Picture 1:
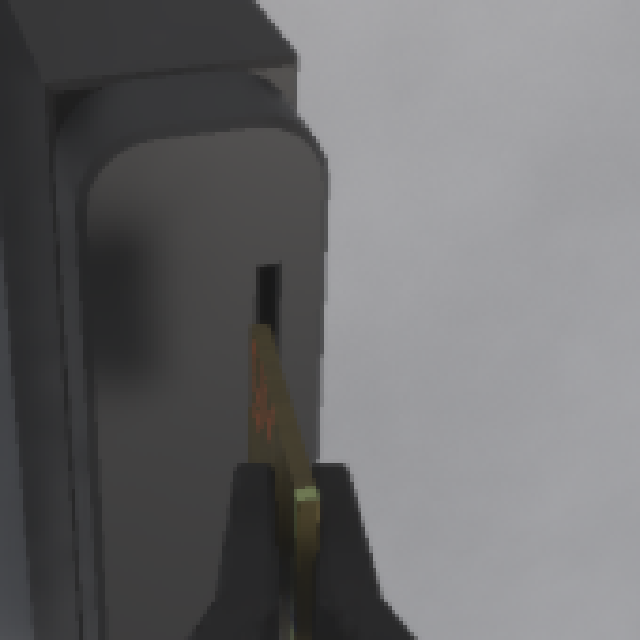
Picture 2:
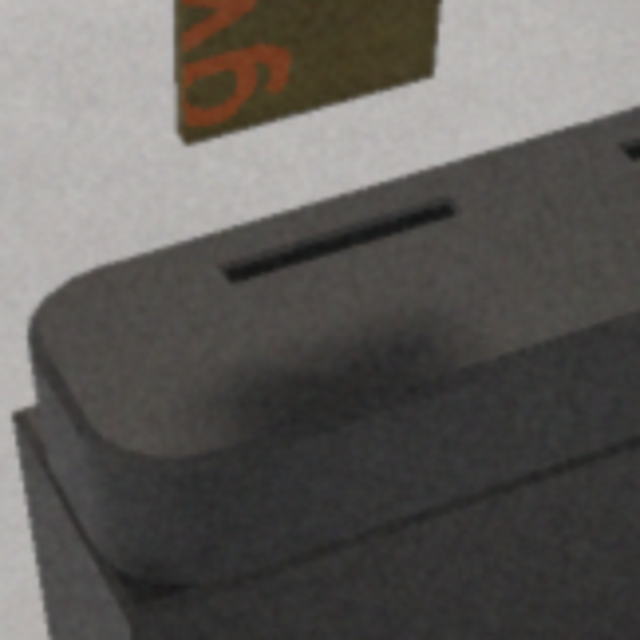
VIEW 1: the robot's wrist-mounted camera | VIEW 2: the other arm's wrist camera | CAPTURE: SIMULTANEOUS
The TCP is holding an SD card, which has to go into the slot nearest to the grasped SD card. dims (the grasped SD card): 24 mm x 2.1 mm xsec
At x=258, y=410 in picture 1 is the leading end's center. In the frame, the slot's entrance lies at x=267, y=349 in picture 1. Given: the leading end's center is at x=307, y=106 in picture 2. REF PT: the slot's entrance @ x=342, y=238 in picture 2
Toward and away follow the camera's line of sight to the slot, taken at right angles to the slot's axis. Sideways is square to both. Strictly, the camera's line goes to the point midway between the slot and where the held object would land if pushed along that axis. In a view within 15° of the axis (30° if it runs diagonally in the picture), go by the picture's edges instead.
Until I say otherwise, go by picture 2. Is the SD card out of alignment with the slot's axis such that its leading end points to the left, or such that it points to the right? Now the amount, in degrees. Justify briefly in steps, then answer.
Leading end at x=307, y=106
10 mm back along its center line: x=310, y=14
If it were straight, that would be at x=303, y=5
The difference has a component of 7.1 px to the right
At about 11.85 px/mm, that's 7.1 / 11.85 = 0.6 mm
Its tail end leans asin(0.6 / 10) = 3° that way, so its leading end points to the left
=> left, 3°

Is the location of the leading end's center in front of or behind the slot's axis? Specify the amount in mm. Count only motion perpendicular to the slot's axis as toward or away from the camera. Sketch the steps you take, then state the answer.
Picture 2: leading end at x=307, y=106, slot at x=342, y=238
Picture 1: leading end at x=258, y=410, slot at x=267, y=349
Let g be the gap along the axis, d the offset away from picture 2's camera, and s the offset to the right in picture 2
s ≈ -2.8 mm
In picture 2 it looks 11.7 mm out along the axis: 0.8 g + 0.59 d = 11.7
In picture 1 it looks -4.3 mm across the axis (right is positive): 0.66 d - 0.75 s = -4.3
Solving: g = 21.8 mm, d = -9.7 mm
=> in front, 9.7 mm

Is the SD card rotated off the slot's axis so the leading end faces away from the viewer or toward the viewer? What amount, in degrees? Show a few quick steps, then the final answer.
Leading end at x=307, y=106
10 mm back along its center line: x=310, y=14
If it were straight, that would be at x=303, y=5
The difference has a component of 7.5 px toward the viewer
At about 6.12 px/mm, that's 7.5 / 6.12 = 1.2 mm
Its tail end leans asin(1.2 / 10) = 7° that way, so its leading end points away from the viewer
=> away, 7°
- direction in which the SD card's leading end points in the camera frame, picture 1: [-0.13, -0.52, 0.84]
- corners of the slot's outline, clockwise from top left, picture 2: x=222, y=266, x=446, y=198, x=458, y=211, x=232, y=280
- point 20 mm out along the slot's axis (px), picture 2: x=337, y=62
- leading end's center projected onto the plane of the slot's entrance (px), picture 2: x=314, y=301
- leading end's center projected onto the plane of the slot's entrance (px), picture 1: x=209, y=314

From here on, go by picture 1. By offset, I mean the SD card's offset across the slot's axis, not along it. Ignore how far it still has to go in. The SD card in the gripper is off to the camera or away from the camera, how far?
To the camera, 9.0 mm.

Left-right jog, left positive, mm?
-4.5 mm

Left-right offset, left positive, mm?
4.5 mm
